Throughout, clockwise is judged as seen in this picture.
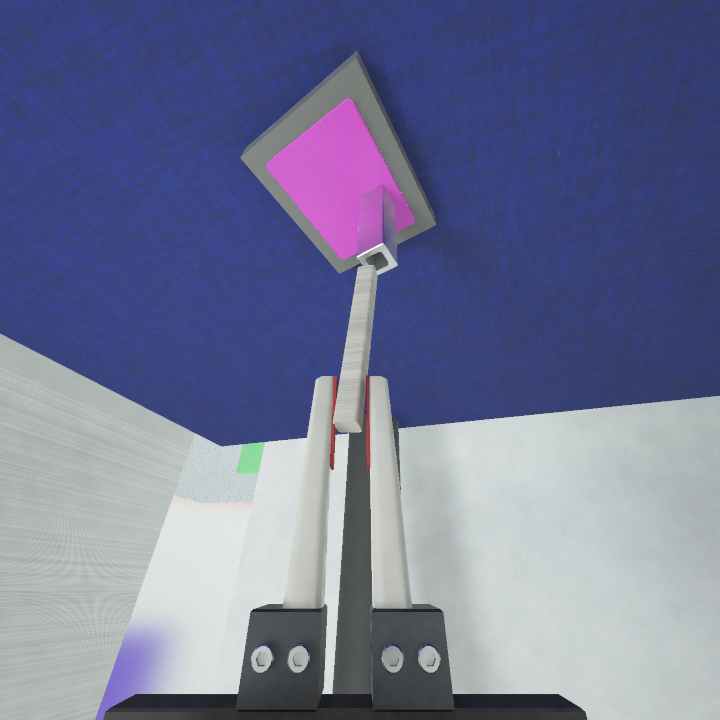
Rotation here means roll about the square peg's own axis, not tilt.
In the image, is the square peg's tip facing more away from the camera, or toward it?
Away

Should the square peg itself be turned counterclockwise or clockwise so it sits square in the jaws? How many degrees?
Clockwise, 14 degrees
